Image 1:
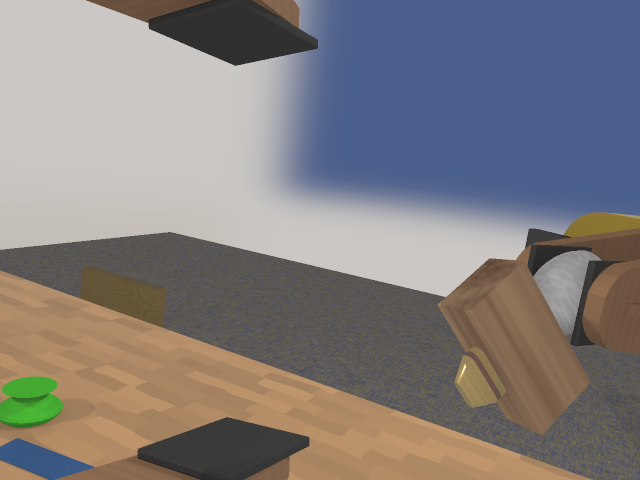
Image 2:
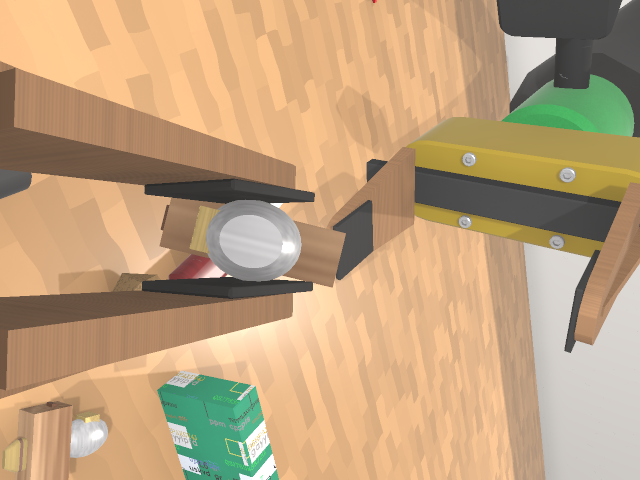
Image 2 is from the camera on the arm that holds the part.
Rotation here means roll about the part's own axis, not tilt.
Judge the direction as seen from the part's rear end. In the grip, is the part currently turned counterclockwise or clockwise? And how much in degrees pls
Clockwise, 13°
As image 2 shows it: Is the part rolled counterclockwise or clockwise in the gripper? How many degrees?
Clockwise, 13°
